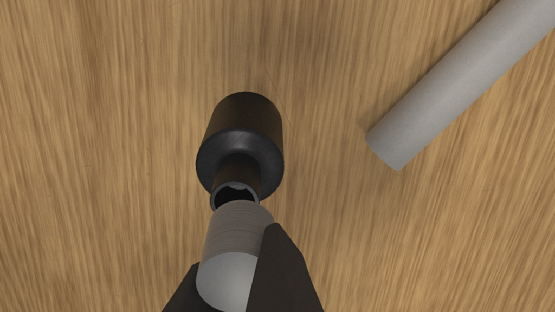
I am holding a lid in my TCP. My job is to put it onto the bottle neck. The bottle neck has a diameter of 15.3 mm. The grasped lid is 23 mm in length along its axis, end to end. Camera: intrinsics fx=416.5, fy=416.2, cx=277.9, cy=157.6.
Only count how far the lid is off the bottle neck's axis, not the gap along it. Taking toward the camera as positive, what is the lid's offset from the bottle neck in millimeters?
-3 mm
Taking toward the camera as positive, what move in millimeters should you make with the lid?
3 mm
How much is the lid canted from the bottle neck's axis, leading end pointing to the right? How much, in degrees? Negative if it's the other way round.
0
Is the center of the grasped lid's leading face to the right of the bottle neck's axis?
Yes
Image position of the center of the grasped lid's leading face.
(242, 227)
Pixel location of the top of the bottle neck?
(234, 202)
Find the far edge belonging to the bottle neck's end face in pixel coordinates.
(232, 223)
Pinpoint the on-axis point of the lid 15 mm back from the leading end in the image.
(238, 262)
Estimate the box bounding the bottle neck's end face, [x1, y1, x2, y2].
[209, 181, 259, 223]
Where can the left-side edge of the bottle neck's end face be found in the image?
(209, 199)
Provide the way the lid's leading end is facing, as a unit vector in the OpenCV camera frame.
[-0.01, -0.45, 0.89]
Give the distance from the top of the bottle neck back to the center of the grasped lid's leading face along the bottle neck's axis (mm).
9
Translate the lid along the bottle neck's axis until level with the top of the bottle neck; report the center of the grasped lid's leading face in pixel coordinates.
(244, 211)
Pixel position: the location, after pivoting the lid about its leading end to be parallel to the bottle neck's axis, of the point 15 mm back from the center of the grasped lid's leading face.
(238, 262)
